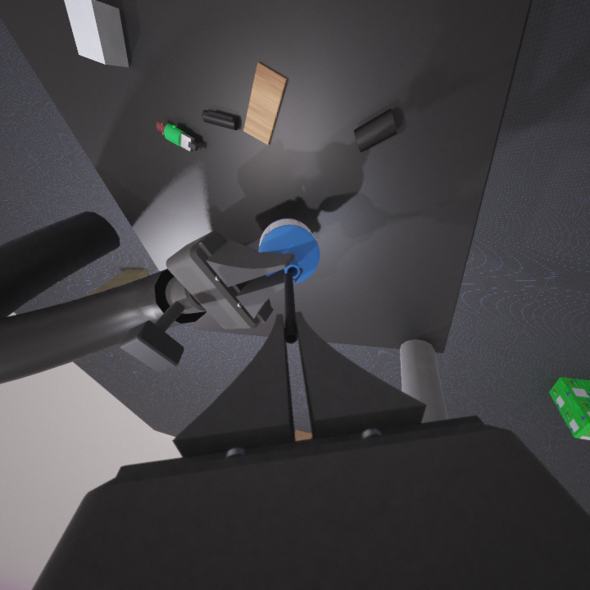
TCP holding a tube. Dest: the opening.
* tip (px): (288, 276)
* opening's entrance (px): (292, 271)
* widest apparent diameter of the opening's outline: 11 px
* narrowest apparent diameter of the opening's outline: 10 px
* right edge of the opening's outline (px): (297, 270)
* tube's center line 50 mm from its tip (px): (290, 311)
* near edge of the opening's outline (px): (291, 266)
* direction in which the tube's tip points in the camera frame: [-0.04, -0.49, 0.87]
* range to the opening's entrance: 18.5 cm
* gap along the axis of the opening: 3.0 mm
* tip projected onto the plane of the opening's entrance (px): (288, 274)
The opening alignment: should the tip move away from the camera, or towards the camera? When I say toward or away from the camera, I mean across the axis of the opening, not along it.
towards
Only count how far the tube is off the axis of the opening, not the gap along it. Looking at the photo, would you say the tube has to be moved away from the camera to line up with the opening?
No
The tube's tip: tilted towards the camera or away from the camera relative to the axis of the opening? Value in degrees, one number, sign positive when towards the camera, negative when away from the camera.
0
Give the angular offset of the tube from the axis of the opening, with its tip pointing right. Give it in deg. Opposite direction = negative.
3
